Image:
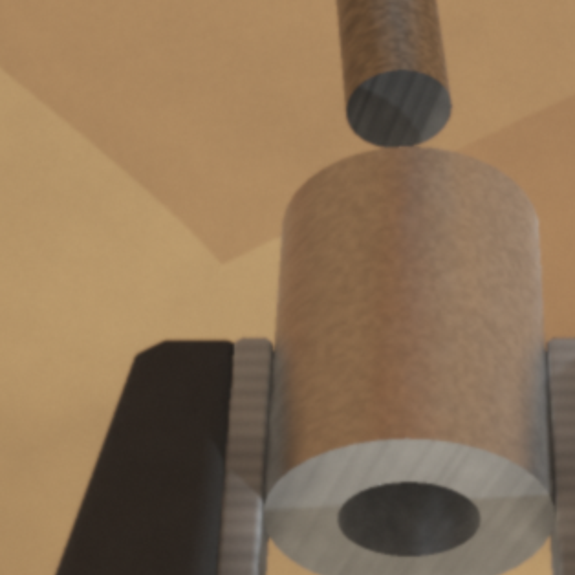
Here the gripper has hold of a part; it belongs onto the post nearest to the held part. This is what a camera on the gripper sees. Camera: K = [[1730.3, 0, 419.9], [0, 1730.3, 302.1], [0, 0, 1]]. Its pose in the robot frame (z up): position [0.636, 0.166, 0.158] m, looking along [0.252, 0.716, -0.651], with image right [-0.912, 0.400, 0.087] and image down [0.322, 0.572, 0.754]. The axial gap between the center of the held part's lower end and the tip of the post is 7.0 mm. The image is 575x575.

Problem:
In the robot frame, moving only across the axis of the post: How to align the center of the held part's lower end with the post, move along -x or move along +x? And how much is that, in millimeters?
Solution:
-x, 1.5 mm
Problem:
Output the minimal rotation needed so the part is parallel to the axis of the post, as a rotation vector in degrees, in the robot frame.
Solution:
[0, -6, 0]
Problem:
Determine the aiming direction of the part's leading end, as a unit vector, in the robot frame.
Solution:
[-0.10, 0.00, -1.00]
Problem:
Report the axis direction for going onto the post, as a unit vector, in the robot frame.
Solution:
[0.00, 0.00, -1.00]
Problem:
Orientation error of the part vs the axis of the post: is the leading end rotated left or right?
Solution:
right
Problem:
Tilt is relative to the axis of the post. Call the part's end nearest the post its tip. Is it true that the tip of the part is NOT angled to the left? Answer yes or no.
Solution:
yes
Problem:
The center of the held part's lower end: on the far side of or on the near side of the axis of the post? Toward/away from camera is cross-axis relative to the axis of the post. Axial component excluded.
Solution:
far side
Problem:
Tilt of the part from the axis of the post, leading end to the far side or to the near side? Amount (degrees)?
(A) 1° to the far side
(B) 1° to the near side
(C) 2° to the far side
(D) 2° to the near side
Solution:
D
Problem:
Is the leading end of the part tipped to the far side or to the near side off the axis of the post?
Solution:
near side
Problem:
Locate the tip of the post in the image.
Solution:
(399, 110)
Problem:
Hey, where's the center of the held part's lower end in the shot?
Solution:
(410, 231)
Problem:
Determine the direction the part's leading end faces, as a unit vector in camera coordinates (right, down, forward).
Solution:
[0.00, -0.78, 0.62]
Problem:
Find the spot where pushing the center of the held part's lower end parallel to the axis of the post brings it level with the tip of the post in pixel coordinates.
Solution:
(401, 154)
